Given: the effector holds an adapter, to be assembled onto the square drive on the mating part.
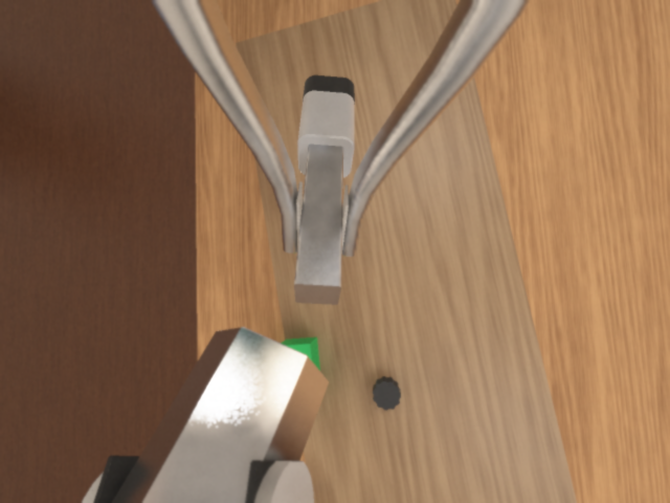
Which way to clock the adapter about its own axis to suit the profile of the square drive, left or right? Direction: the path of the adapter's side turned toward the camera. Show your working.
Across its leading end, its midline runs from [232, 343] to [319, 369]
Matched to the square drive, that would run from [224, 335] to [322, 376]
So it's rolled about 23° left
Answer: right
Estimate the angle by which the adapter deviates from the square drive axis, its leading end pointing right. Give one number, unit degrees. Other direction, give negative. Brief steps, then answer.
Leading end at [272, 355]
30 mm back along its center line: [207, 490]
If it were straight, that would be at [254, 501]
The difference has a component of 48.7 px left
At about 4.92 px/mm, that's 48.7 / 4.92 = 9.9 mm
Its rear end leans asin(9.9 / 30) = 19° that way, so its leading end points right
Answer: 19
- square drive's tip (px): [317, 294]
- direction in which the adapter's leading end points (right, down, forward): [0.35, -0.77, 0.54]
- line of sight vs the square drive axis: 66°
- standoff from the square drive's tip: 17.1 mm
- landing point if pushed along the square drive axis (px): [280, 294]
